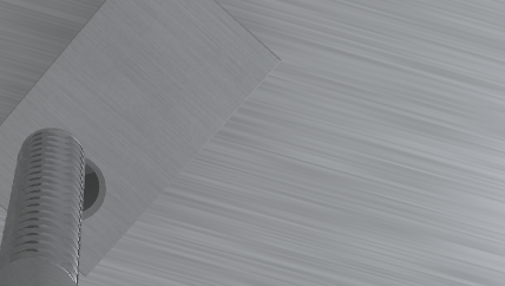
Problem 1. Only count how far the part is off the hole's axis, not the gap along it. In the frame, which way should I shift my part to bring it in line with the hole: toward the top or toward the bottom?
bottom
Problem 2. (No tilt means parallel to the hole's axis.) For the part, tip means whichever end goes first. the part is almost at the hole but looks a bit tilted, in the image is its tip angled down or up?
its tip is angled up.
